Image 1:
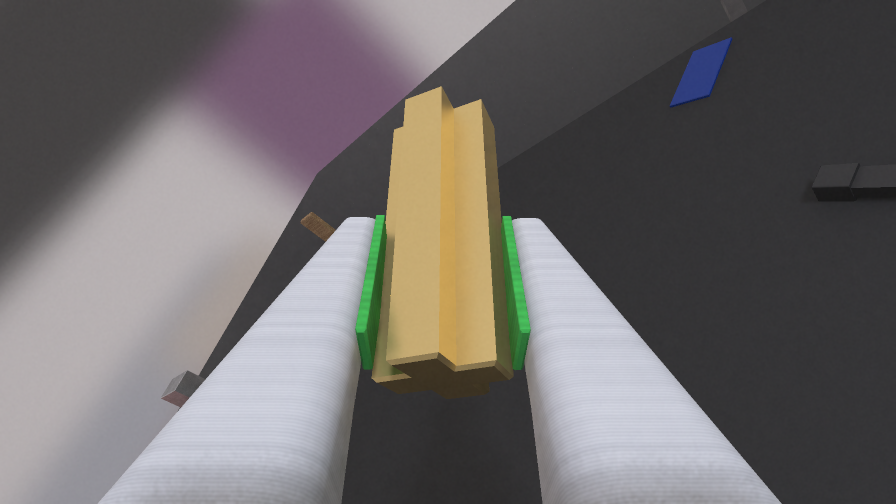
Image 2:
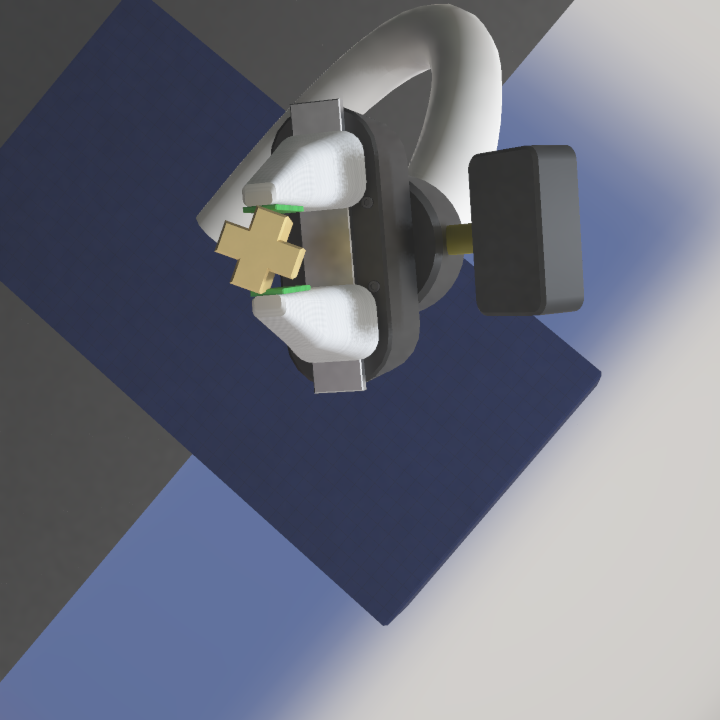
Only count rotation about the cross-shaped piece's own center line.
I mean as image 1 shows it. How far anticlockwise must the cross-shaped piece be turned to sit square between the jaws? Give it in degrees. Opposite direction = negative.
-24.4
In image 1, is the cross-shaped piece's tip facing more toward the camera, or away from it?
Away
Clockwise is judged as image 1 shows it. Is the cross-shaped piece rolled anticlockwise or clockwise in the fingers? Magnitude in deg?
Anticlockwise, 24.4 degrees
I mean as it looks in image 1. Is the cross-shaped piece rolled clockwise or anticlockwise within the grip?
Anticlockwise
